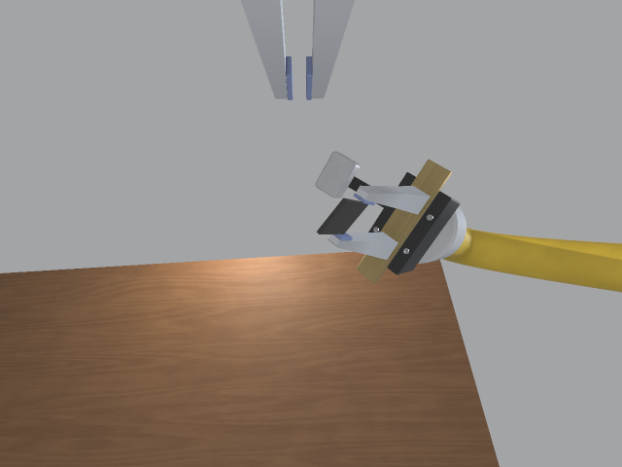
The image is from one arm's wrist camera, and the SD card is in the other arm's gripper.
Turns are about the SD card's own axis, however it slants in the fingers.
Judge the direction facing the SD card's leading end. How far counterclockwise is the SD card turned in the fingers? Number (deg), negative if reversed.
-8.3

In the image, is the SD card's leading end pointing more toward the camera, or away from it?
toward
